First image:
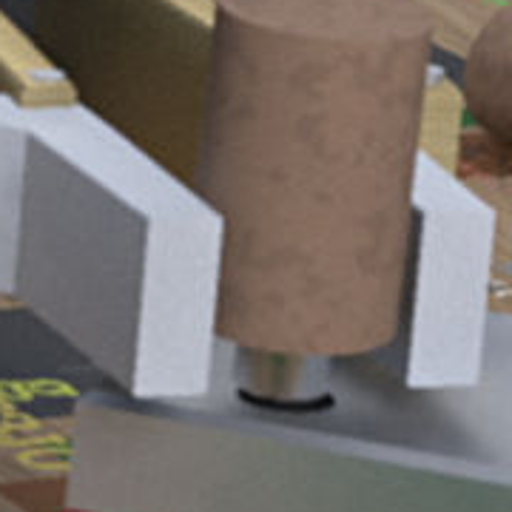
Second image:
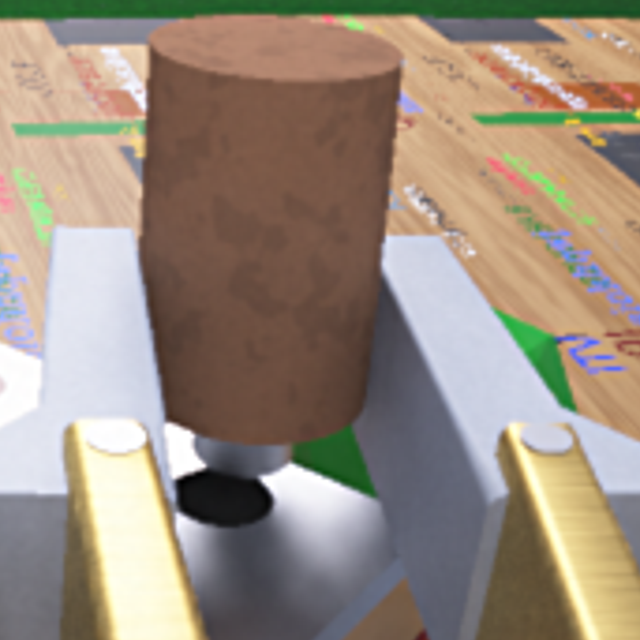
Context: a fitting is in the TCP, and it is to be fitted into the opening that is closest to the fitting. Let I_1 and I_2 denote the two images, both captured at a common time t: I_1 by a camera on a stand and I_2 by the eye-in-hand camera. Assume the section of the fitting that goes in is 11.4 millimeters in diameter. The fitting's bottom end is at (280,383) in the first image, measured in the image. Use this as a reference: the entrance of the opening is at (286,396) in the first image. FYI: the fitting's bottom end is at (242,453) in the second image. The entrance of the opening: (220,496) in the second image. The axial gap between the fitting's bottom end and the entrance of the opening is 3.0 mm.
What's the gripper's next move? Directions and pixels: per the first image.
Shift the fitting 0.8 mm right and 4.6 mm to the far side. Then push it straight in.
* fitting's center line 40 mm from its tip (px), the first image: (319,56)
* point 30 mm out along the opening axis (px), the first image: (309,151)
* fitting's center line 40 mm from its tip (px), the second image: (272,101)
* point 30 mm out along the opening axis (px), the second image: (247,243)
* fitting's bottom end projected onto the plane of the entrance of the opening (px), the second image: (239,476)
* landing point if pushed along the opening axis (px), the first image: (277,408)
